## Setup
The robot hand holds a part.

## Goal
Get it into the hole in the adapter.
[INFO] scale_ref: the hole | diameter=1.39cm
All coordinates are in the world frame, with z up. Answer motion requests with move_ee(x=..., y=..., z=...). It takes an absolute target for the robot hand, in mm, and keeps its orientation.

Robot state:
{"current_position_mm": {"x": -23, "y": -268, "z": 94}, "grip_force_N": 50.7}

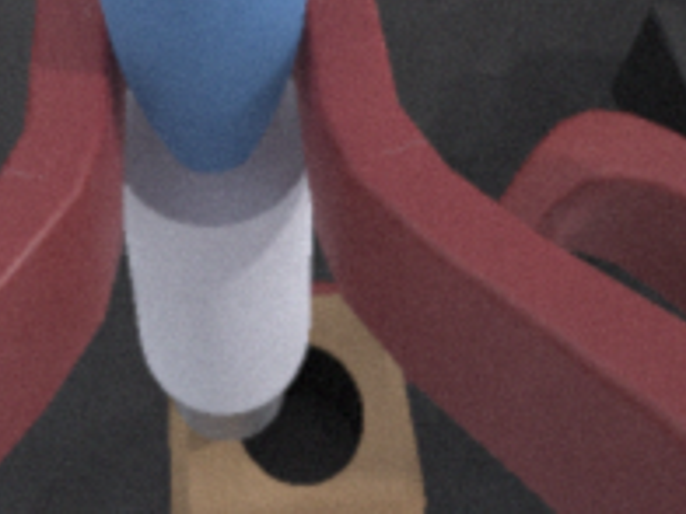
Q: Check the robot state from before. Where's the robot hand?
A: {"x": -23, "y": -268, "z": 94}
